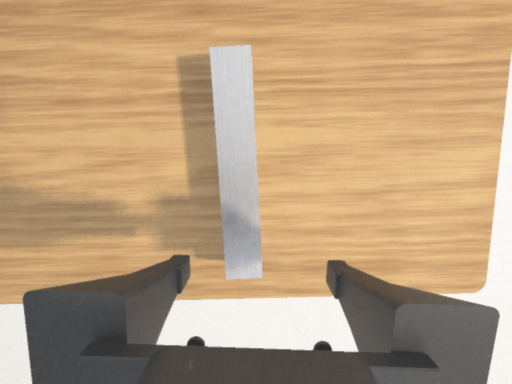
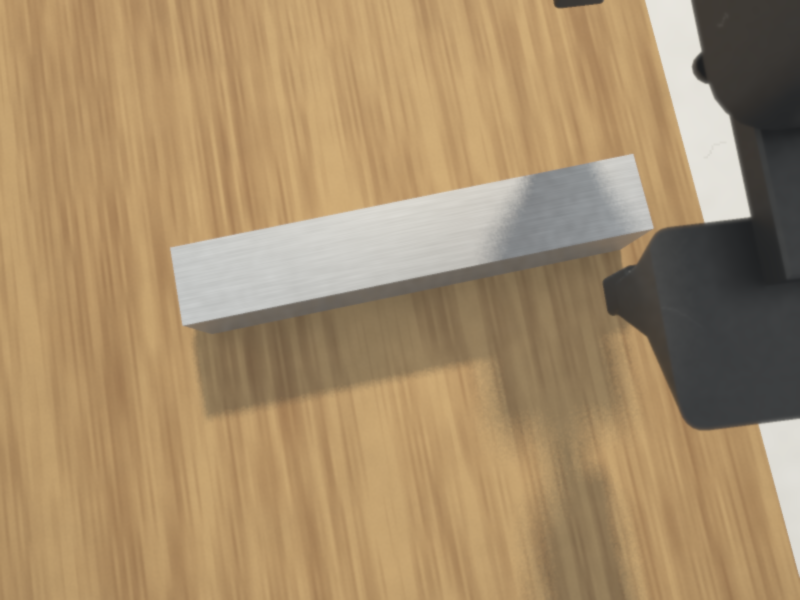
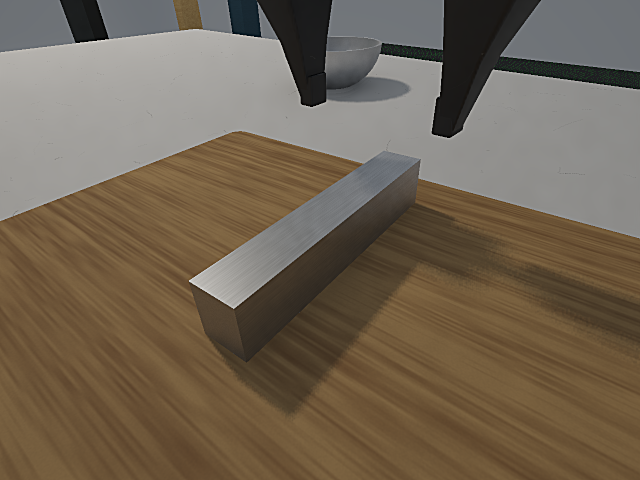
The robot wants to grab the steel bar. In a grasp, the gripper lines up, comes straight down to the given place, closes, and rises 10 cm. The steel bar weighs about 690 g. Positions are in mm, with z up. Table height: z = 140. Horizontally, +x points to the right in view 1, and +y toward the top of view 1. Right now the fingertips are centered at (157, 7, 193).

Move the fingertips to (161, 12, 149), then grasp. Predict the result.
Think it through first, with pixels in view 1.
Open fingertips: (212, 232) and (316, 235)
Their height above the table: 9 mm
Way in: clear.
The fingers overlap it by 19 mm from their tips.
Width at the pads: 25 mm
Once gripped, the pads press on it about 10° from head-on.
Weight: about 690 g
Center of mass: (239, 168), 45 mm horizontally from the middle of where it's gripped
That's more twist than the pads can resist.
Answer: It swings in the fingers, since they grip too far from its center of mass.

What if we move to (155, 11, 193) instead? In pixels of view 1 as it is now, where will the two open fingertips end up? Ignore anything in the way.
(186, 259) and (323, 263)
